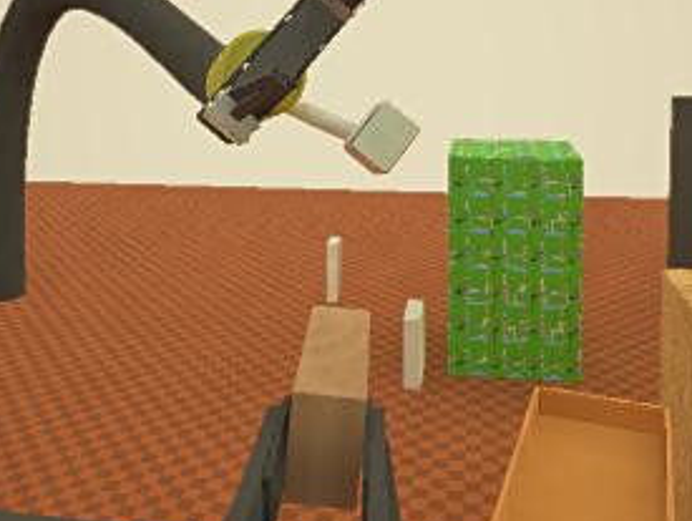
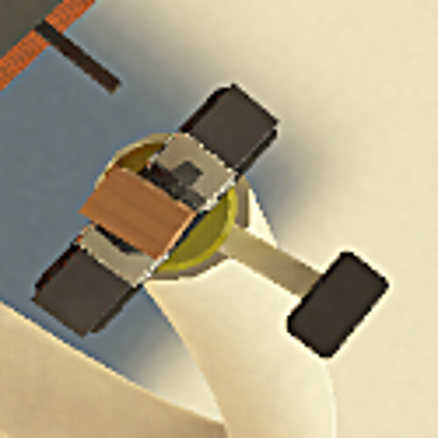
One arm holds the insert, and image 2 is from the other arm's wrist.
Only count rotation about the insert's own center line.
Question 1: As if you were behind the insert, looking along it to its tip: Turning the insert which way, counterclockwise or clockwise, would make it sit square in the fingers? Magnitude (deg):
counterclockwise, 6°
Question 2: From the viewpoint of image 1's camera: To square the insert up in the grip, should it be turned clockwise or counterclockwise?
counterclockwise
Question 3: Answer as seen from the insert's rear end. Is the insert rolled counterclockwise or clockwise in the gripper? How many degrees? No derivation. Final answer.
clockwise, 6°
